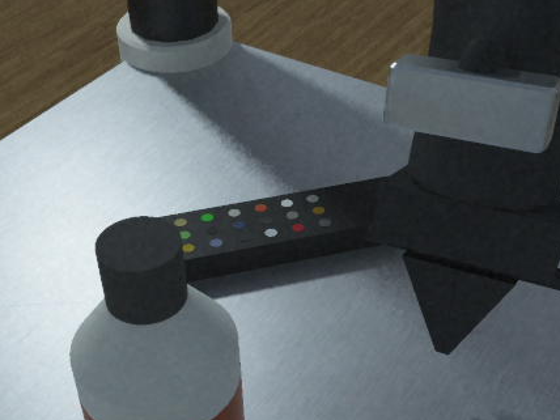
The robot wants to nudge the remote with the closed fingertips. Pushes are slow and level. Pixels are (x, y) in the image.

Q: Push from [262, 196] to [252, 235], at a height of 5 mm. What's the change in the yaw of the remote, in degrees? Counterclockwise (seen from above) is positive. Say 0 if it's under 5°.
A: 17
